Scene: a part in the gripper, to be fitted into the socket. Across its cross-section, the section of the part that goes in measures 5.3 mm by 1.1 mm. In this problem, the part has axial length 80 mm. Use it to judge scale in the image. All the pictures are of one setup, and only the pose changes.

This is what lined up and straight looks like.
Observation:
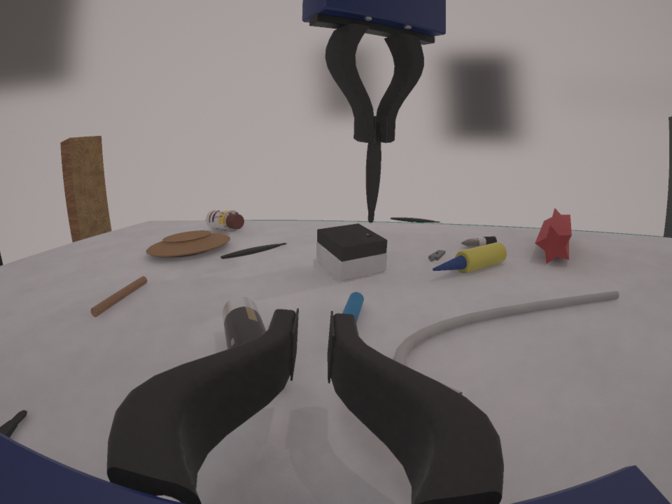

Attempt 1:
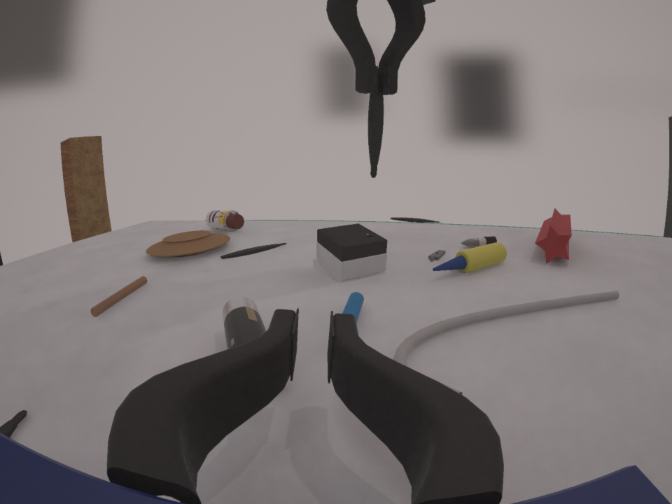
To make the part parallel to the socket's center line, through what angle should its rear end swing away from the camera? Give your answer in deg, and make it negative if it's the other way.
0
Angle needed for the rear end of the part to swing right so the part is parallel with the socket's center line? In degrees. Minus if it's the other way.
0
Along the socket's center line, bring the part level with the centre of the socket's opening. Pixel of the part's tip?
(370, 236)
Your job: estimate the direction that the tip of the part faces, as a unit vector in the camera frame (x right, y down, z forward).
[-0.02, 0.92, 0.39]

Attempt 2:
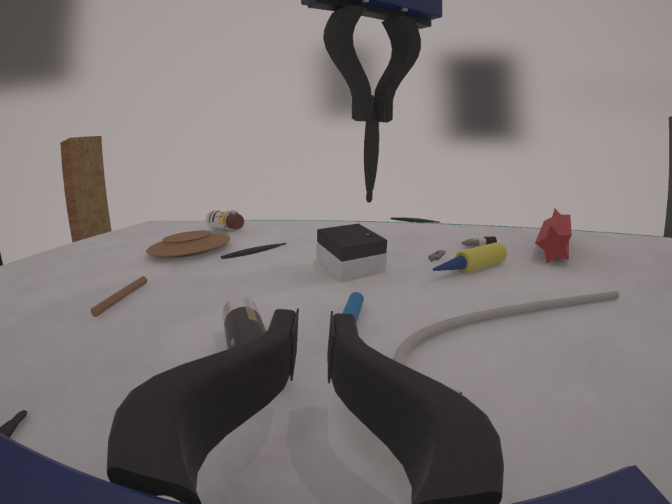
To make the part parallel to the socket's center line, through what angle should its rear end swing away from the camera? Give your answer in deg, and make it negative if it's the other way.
0
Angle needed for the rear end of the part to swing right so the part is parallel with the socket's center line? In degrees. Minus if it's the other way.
0
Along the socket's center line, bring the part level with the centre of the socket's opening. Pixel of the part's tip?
(367, 234)
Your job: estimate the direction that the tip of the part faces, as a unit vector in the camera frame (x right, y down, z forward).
[-0.02, 0.92, 0.39]

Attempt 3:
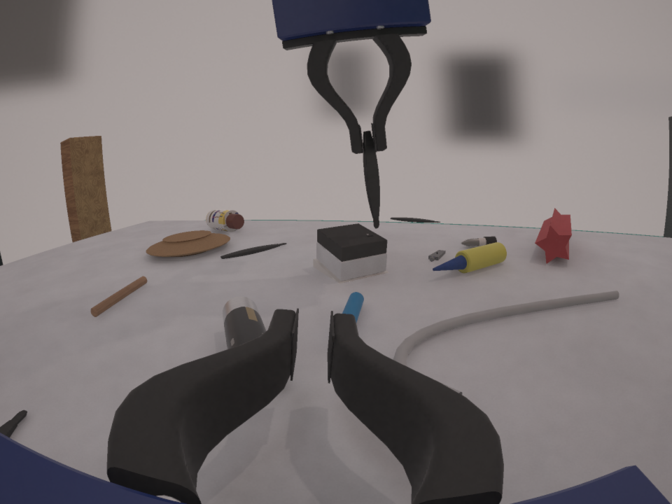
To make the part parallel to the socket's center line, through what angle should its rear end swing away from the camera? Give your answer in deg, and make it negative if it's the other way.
6
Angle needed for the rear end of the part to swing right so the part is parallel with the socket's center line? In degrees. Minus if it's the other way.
8
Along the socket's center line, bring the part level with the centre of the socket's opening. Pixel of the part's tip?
(376, 234)
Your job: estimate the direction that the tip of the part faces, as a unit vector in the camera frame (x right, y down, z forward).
[0.13, 0.88, 0.46]

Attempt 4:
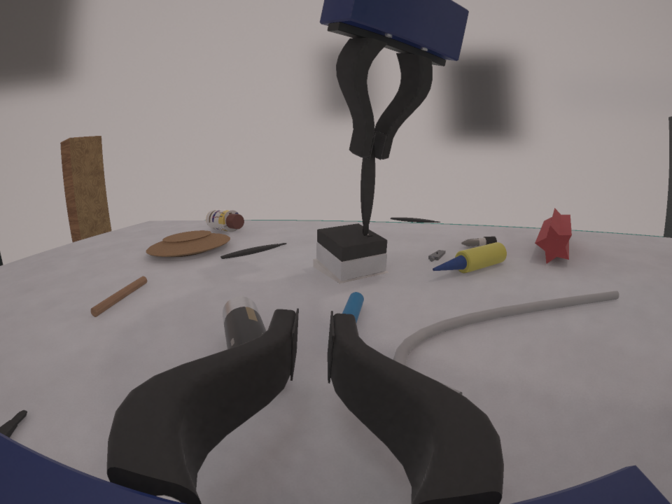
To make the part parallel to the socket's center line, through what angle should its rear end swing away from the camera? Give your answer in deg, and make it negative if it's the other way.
0
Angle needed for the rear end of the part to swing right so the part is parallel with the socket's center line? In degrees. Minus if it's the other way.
0
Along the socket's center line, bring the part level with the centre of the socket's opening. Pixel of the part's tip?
(365, 235)
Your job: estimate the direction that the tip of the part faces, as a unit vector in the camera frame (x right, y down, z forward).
[-0.02, 0.92, 0.39]

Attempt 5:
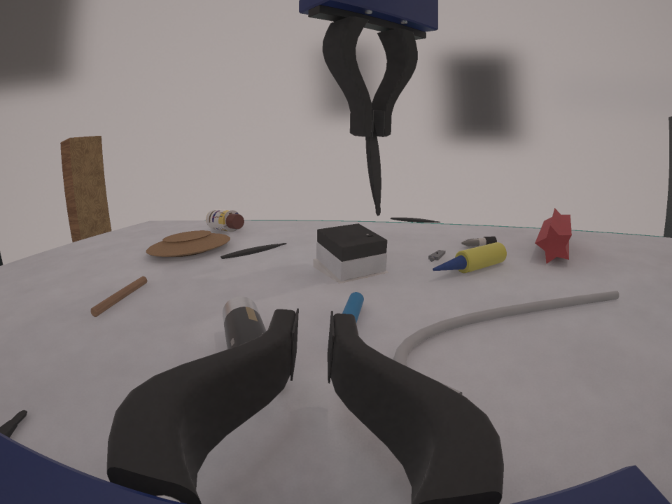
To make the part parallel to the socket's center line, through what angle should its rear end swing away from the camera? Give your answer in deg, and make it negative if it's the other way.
5
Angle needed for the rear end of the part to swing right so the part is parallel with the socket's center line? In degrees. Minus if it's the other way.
8
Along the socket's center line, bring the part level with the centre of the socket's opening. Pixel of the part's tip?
(377, 234)
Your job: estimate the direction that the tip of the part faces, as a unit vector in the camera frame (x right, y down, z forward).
[0.13, 0.89, 0.44]

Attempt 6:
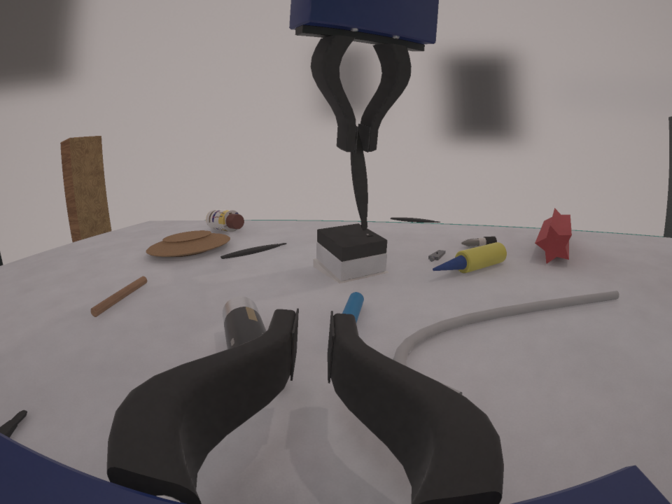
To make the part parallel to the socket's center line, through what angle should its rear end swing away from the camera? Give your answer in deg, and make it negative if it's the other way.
-4
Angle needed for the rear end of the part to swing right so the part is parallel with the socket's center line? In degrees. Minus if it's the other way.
8
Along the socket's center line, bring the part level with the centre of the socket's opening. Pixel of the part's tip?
(364, 236)
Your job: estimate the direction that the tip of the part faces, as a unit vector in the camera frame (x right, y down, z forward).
[0.11, 0.95, 0.30]

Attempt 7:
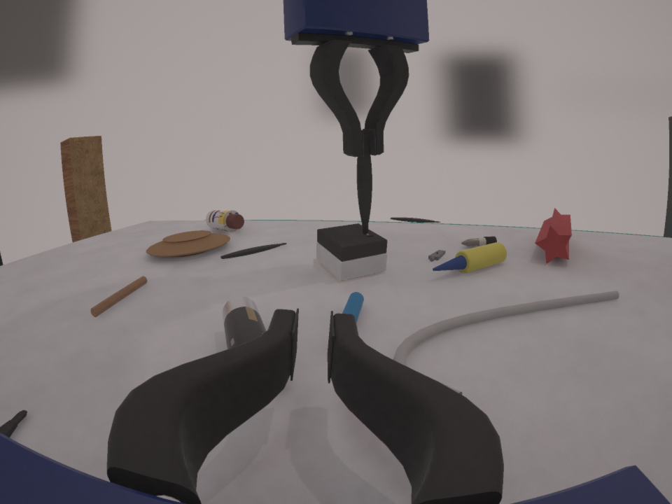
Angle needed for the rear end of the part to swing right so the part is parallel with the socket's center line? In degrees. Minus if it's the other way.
3
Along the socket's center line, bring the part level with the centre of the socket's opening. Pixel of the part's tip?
(365, 235)
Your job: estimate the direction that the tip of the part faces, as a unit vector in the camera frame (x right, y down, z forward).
[0.04, 0.92, 0.39]
